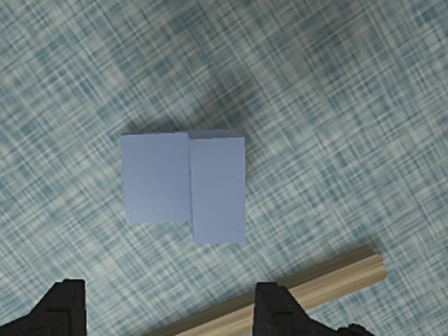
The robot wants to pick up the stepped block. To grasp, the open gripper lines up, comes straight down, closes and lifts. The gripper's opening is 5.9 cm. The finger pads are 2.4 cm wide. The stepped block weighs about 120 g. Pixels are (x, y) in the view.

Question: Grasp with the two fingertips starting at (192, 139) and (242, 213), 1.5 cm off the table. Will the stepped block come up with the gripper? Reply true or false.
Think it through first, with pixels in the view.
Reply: Way in: a finger hits the stepped block at (189, 139).
Answer: false
